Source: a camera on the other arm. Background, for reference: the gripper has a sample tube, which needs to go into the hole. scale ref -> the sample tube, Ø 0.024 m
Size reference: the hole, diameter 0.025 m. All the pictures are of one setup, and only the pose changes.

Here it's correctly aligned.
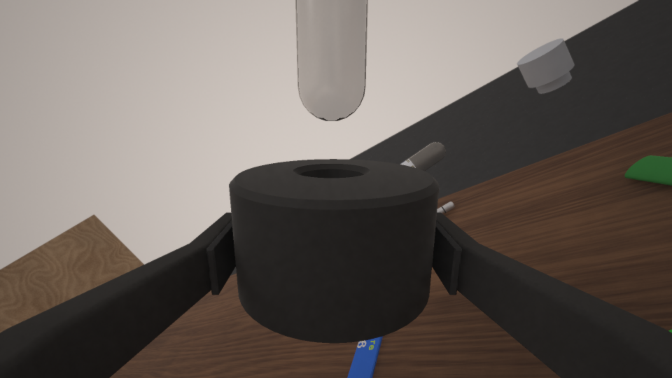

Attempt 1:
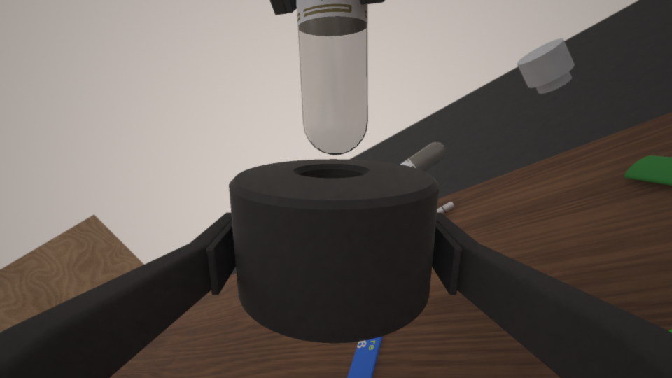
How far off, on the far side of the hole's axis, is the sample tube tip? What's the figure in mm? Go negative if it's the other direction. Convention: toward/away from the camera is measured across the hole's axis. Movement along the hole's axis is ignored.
1.5
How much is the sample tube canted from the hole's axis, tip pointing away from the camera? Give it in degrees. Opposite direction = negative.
-1
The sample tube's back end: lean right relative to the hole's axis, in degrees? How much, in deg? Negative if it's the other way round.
-2
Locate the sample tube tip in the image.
x=336, y=154
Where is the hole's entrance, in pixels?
x=331, y=170
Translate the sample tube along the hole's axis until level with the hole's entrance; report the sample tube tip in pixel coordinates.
x=336, y=169

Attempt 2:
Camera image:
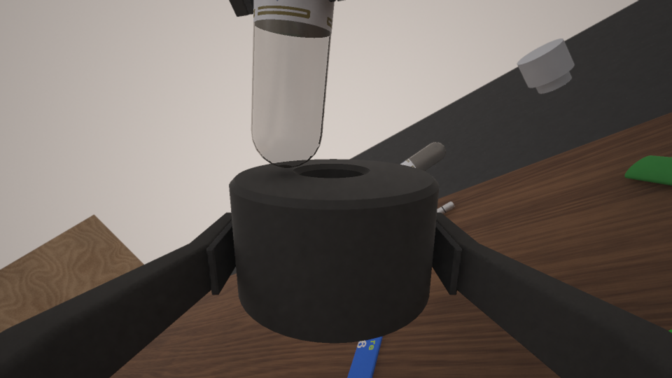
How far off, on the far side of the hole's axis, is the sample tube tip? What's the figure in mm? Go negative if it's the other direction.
-6.1
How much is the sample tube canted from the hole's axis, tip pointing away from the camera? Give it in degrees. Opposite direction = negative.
3
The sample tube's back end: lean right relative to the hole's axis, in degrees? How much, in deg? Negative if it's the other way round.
6
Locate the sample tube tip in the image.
x=285, y=166
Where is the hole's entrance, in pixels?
x=331, y=170
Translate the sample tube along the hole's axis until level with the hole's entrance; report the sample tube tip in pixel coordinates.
x=285, y=173

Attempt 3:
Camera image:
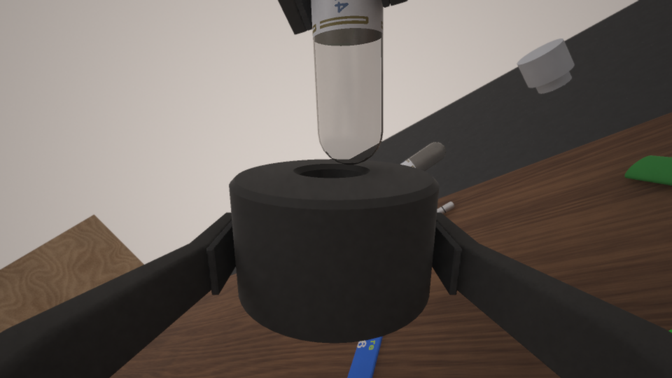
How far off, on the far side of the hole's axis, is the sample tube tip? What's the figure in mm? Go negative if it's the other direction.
0.6
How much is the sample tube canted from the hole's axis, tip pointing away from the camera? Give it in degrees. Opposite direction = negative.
-1
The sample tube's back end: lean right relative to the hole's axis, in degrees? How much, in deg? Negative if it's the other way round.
-2
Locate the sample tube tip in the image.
x=351, y=163
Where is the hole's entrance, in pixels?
x=331, y=170
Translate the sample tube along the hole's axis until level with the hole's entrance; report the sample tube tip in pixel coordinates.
x=351, y=169

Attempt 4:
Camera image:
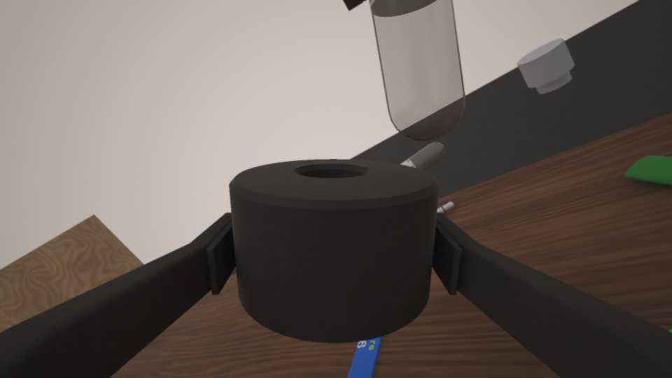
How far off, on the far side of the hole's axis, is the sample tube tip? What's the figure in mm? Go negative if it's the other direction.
-7.3
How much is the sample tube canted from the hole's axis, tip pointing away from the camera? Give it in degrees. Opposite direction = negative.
-4
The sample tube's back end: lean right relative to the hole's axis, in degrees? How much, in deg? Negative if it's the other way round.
-12
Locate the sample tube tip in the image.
x=430, y=139
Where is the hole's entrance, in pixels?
x=331, y=170
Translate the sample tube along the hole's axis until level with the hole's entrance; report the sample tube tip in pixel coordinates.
x=427, y=176

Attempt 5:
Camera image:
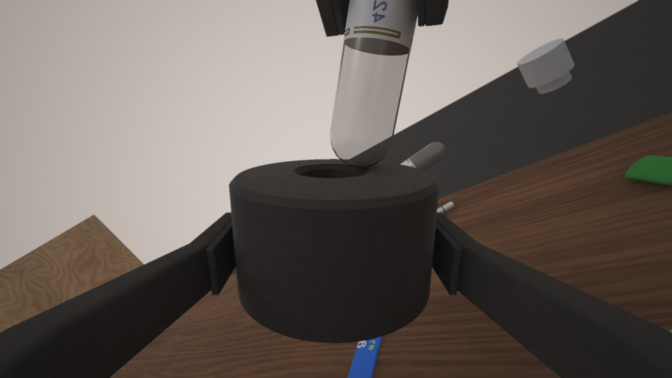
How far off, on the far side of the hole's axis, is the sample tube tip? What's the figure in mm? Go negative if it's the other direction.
4.9
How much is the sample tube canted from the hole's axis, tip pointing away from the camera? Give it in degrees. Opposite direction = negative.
-1
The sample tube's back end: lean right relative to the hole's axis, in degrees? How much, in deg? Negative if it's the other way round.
9
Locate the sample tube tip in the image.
x=355, y=166
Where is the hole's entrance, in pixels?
x=331, y=170
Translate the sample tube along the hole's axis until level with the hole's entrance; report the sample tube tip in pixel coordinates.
x=355, y=167

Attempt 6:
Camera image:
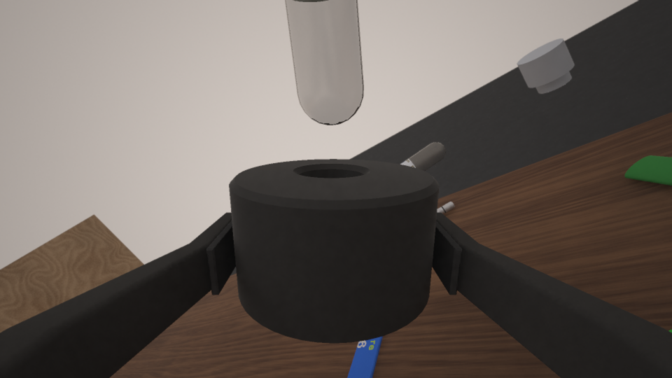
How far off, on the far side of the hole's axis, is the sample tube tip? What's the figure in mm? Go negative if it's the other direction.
1.8
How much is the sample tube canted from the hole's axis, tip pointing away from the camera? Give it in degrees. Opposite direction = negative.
2
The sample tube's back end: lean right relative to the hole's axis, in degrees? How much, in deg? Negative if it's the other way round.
-6
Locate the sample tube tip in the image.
x=333, y=124
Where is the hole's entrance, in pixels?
x=331, y=170
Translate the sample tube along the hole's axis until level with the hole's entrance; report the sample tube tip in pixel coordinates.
x=333, y=169

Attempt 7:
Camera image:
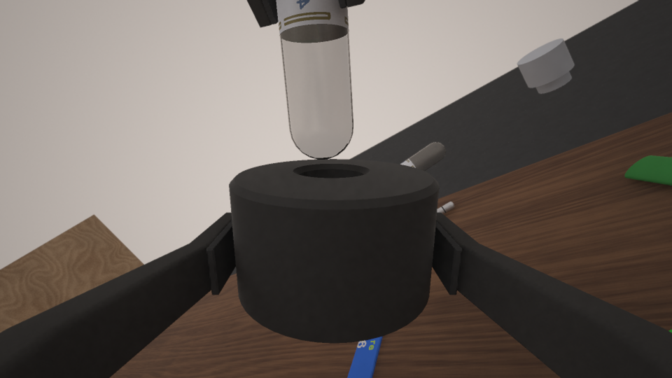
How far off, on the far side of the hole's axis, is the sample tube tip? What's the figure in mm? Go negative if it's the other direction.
2.4
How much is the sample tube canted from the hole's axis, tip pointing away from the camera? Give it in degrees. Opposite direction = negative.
-1
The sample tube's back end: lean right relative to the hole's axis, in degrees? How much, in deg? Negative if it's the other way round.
-4
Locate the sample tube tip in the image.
x=323, y=158
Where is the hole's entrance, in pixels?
x=331, y=170
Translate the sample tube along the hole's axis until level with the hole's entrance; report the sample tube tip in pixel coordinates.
x=324, y=168
